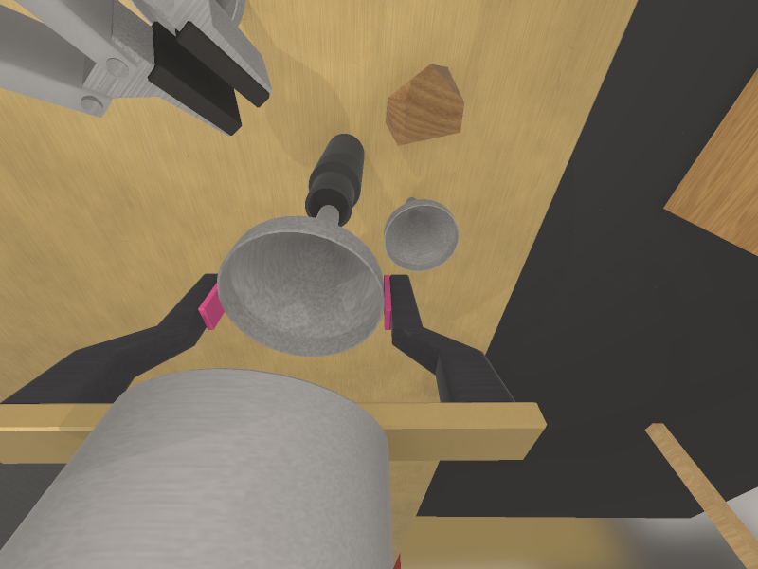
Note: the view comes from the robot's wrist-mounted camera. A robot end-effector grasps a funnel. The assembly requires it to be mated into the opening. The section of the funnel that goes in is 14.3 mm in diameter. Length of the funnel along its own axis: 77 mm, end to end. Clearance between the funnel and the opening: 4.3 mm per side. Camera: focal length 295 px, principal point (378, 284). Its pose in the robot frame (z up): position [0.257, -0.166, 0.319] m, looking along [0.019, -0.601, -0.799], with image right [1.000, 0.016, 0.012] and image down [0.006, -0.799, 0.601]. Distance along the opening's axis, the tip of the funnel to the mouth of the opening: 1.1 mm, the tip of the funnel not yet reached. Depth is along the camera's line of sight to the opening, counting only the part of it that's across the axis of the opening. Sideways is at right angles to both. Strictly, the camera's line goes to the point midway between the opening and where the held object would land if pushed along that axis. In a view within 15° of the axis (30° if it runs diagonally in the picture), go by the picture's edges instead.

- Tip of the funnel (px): (329, 214)
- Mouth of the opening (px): (328, 208)
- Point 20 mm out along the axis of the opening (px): (323, 223)
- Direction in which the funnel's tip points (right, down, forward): [-0.01, -0.60, 0.80]
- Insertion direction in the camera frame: [-0.01, -0.60, 0.80]
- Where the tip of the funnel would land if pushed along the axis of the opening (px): (329, 213)
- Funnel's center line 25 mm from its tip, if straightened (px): (323, 235)
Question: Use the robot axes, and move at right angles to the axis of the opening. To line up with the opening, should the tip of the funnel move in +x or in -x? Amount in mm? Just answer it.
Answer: 0 mm
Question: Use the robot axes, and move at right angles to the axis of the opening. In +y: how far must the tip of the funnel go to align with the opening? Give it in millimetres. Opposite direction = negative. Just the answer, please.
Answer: +3
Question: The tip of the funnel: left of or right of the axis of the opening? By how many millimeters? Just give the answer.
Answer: Right, 1 mm
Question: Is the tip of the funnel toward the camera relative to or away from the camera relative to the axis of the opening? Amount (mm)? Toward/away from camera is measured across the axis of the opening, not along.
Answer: Away, 3 mm
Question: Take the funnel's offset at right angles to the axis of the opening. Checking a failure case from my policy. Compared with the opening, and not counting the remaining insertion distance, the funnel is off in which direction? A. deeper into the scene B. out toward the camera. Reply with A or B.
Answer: A
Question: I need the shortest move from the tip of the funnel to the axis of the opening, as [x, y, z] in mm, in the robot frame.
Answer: [-0.2, 3.4, 0.0]
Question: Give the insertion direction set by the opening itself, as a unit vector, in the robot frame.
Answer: [0.00, 0.00, -1.00]
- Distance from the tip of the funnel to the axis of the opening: 3 mm
